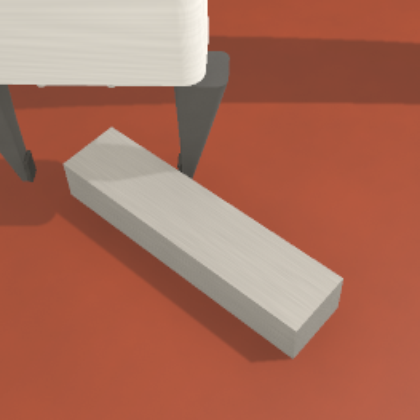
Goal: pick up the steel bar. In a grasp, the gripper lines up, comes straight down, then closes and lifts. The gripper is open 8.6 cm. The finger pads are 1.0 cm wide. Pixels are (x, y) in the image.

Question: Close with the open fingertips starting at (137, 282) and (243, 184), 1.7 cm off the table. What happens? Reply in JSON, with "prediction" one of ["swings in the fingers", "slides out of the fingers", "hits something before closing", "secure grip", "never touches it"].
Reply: {"prediction": "secure grip"}
